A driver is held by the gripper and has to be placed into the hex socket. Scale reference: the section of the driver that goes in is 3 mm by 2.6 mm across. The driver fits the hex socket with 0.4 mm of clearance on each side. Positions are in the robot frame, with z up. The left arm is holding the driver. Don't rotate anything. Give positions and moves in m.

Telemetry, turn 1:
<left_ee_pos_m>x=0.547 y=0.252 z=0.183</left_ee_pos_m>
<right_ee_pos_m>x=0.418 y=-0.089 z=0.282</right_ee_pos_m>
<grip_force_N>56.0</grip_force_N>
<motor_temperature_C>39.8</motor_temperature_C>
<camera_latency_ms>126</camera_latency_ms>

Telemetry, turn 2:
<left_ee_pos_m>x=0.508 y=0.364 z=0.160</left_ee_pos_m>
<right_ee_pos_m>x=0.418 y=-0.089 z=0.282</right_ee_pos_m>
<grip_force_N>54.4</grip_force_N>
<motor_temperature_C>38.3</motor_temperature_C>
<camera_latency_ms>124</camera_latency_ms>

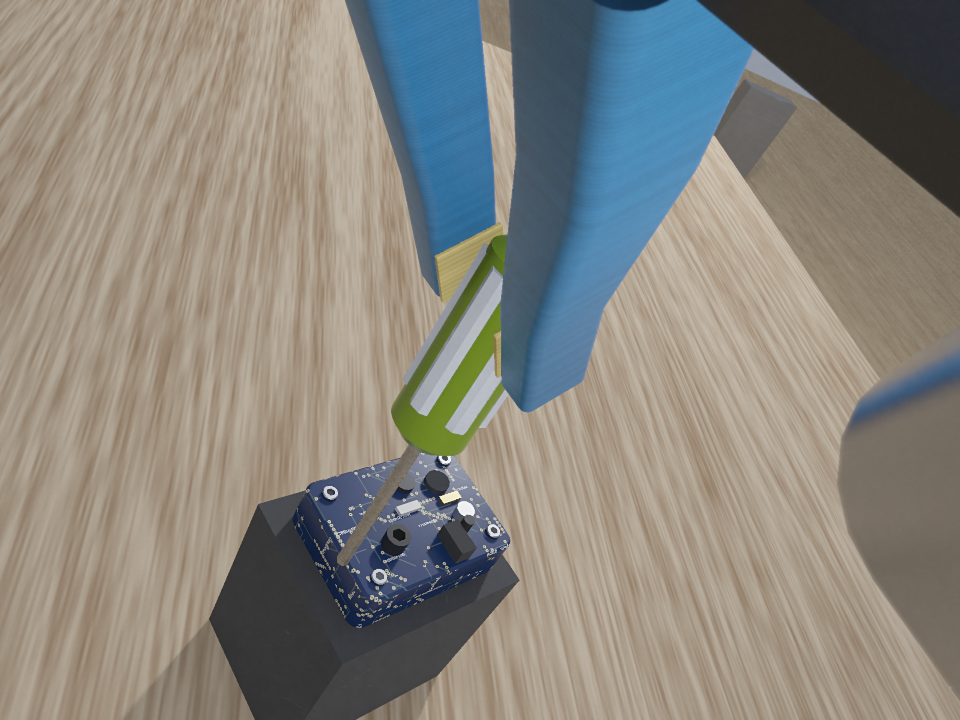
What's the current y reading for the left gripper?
0.364

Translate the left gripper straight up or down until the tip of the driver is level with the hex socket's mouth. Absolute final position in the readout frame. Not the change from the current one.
x=0.508 y=0.364 z=0.155
